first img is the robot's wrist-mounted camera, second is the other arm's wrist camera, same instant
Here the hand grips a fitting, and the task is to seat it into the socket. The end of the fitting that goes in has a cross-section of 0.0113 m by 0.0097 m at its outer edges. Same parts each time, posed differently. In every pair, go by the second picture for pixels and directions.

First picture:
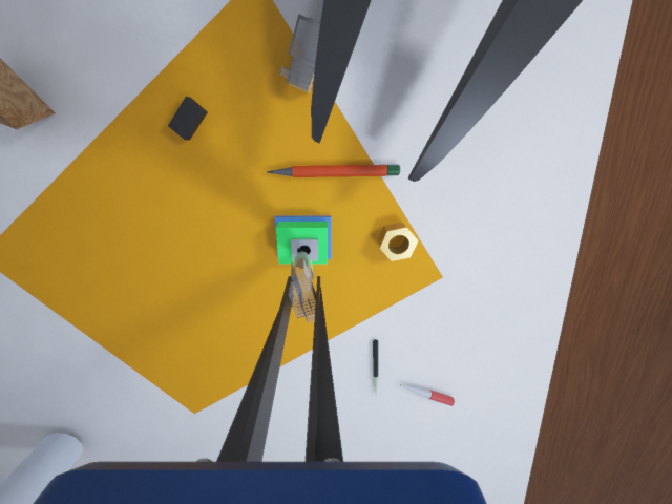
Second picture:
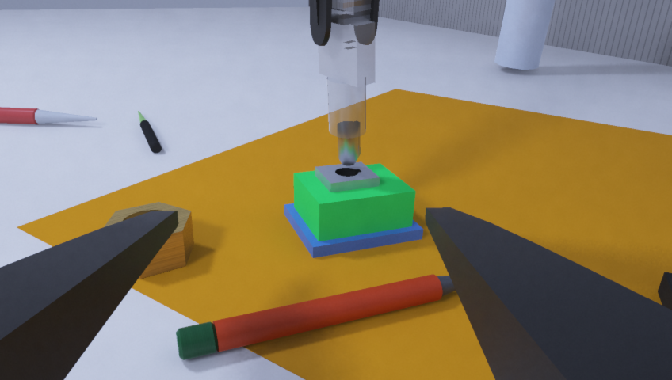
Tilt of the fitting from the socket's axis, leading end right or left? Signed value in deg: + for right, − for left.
4
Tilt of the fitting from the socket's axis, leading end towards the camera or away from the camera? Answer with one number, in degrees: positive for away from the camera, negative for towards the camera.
5
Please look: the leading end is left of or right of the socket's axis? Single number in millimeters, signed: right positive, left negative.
0.5
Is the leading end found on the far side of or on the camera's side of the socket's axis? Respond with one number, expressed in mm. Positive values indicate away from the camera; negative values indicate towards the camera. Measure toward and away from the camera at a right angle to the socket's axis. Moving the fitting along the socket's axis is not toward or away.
4.0
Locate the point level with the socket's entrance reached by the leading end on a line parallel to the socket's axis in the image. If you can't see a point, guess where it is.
(348, 169)
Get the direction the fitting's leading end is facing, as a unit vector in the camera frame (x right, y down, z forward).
[0.03, 0.87, 0.49]

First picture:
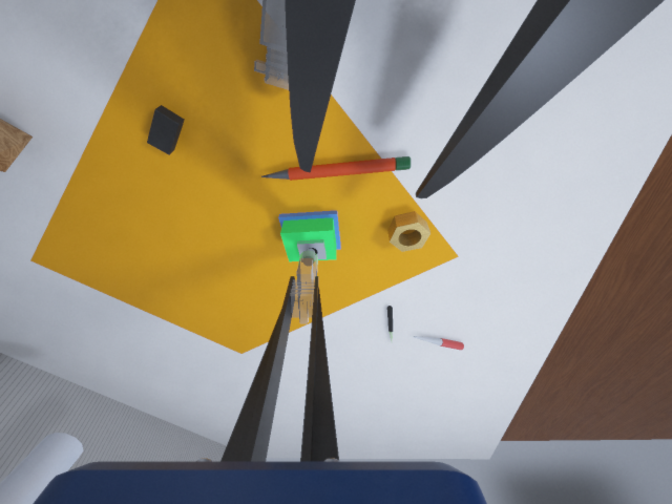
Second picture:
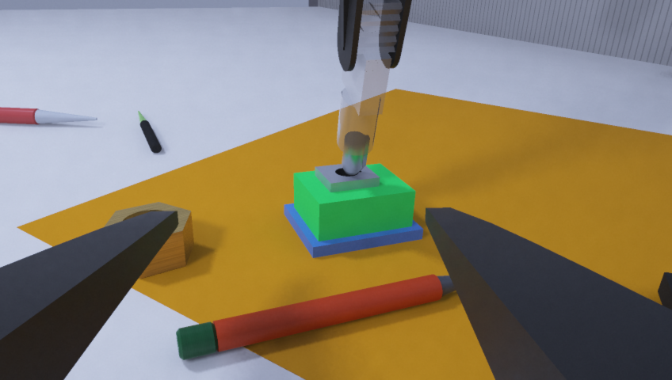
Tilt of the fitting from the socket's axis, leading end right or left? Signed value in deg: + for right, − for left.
-3
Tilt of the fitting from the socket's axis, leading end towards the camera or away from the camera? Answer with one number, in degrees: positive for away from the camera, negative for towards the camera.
20
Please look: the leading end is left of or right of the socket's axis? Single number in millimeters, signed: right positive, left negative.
2.0
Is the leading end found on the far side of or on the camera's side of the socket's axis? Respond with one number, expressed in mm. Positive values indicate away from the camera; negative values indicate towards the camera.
-0.9
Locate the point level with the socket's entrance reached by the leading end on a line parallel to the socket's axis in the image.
(351, 172)
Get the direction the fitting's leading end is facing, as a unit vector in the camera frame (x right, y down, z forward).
[-0.08, 0.71, 0.70]
